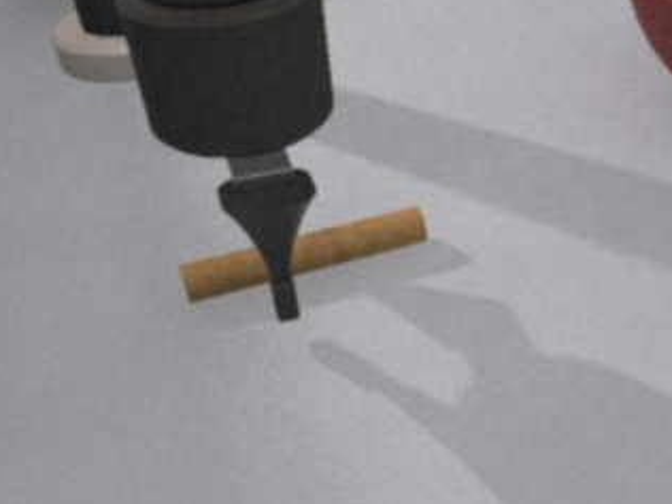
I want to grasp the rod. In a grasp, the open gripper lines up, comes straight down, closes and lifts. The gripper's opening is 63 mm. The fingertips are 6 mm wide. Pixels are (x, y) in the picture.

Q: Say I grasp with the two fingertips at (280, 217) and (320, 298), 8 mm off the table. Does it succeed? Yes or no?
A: Yes
